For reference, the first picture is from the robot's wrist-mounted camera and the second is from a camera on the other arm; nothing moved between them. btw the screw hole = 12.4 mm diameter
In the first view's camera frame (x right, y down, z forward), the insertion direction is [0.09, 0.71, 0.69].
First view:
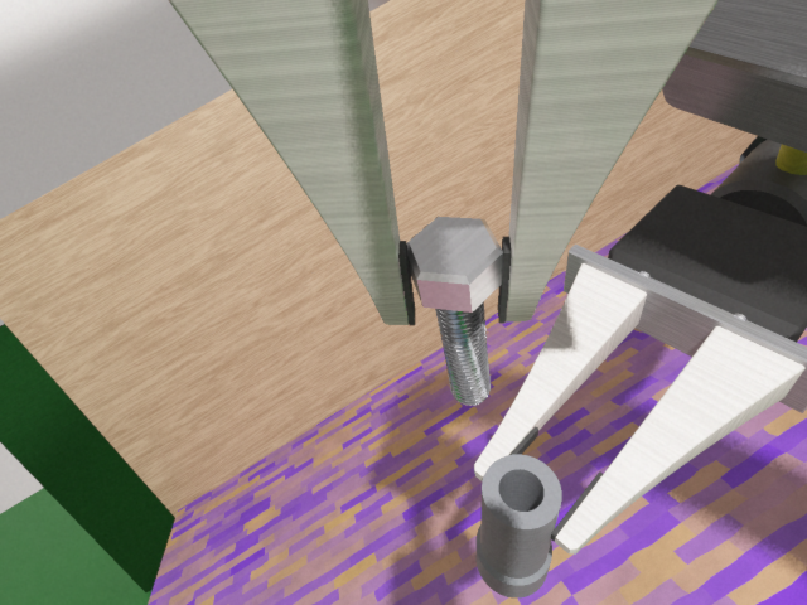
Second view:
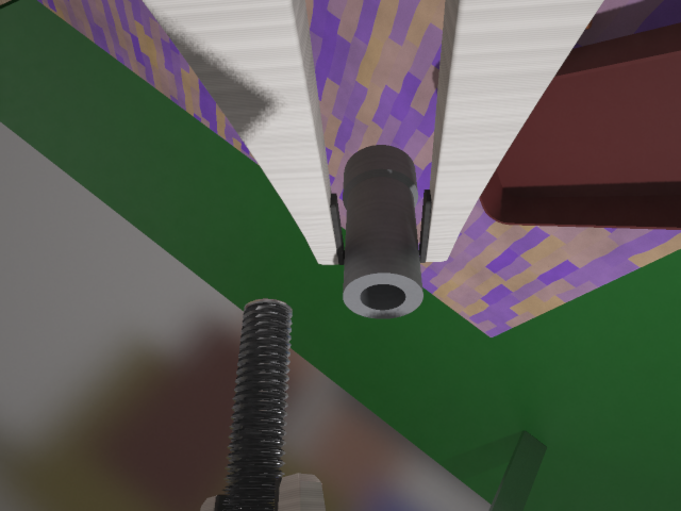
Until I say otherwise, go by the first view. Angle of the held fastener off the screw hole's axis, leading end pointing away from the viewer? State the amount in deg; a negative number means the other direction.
8
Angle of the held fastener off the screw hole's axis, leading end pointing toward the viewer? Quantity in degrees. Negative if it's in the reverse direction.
-8
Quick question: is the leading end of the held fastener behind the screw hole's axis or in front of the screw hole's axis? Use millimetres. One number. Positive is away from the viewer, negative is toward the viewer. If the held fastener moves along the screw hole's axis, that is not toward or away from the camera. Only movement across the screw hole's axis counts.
25.2
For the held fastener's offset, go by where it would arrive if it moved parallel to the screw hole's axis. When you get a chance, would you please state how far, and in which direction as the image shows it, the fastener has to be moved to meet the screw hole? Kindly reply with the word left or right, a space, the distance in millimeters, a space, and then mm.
right 15.9 mm
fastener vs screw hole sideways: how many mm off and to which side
15.9 mm, left
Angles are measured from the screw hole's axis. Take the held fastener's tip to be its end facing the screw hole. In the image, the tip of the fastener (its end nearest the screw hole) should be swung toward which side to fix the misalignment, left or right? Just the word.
left
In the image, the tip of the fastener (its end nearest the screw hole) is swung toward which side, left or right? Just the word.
right
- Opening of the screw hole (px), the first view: (521,489)
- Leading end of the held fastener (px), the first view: (470,388)
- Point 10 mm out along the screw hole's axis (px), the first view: (523,472)
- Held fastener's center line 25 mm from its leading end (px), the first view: (464,342)
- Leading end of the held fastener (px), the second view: (268,308)
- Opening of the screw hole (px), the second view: (382,297)
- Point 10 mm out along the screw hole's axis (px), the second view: (383,329)
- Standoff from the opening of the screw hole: 10.3 mm
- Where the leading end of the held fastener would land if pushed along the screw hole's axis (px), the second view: (274,275)
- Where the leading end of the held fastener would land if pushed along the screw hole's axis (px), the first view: (470,408)
